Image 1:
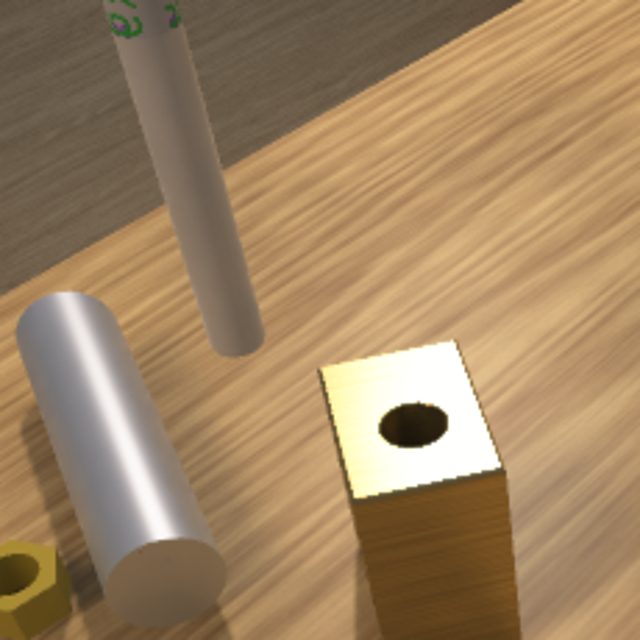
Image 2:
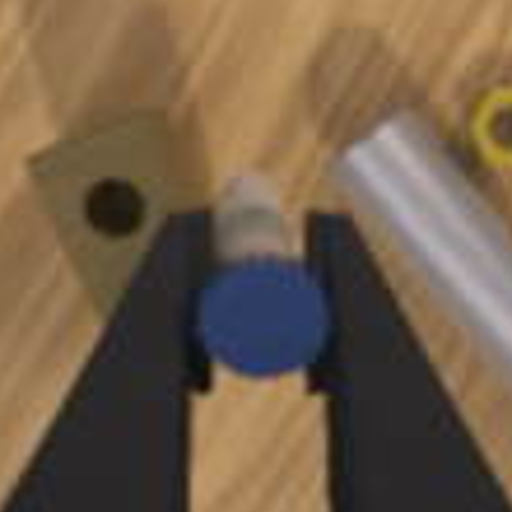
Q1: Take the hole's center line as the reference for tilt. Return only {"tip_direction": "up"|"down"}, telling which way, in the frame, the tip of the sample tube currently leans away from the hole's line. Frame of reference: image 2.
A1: {"tip_direction": "up"}
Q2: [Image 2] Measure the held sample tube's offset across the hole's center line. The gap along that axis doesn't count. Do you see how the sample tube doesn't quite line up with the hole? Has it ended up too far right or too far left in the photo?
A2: It's ended up too far right.
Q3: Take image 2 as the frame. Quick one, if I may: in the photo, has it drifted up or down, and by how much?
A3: Up, 4.5 mm
